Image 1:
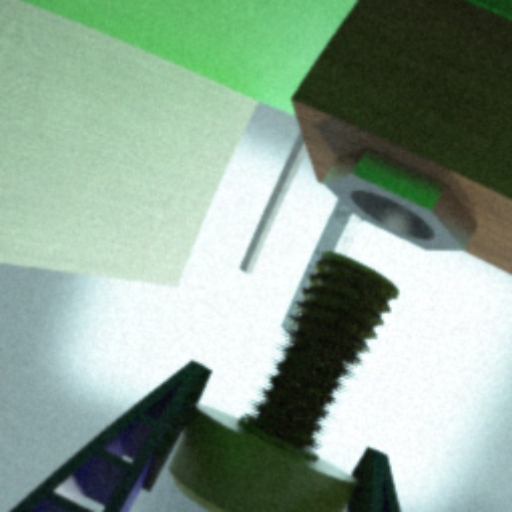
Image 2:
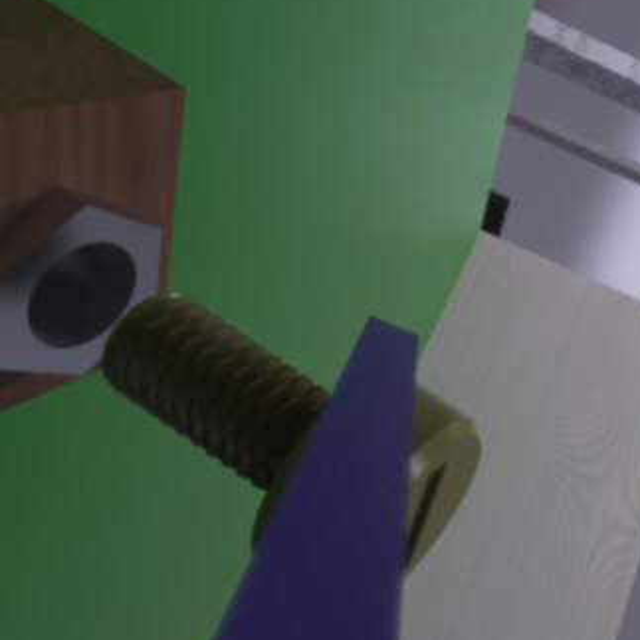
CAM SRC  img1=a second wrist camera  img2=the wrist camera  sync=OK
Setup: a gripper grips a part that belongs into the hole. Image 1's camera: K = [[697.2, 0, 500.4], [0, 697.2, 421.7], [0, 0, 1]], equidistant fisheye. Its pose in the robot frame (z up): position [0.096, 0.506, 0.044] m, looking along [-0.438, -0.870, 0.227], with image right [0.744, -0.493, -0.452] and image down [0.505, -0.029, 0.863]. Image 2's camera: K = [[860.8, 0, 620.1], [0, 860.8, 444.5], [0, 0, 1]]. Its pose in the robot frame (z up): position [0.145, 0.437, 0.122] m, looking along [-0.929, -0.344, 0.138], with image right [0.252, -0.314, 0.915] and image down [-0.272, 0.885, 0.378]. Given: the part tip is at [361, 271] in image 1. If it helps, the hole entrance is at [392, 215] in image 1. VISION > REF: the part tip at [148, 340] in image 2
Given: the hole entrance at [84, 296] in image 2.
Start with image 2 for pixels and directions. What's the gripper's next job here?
It's lined up and straight, so guide it straight in.
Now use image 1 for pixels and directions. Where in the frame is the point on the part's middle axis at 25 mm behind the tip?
[308, 376]
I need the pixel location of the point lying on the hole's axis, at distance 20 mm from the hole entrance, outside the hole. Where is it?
[349, 296]
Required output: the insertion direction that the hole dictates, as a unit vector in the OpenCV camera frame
[0.43, -0.90, 0.07]
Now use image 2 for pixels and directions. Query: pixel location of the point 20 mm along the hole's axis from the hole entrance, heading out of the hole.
[176, 357]
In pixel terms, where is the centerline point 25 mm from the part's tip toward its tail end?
[265, 419]
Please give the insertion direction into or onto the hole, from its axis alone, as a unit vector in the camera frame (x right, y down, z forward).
[-0.84, -0.54, 0.11]
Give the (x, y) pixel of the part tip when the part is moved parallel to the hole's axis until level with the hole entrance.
[84, 296]
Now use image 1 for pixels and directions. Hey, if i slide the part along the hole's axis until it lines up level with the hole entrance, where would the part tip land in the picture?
[391, 215]
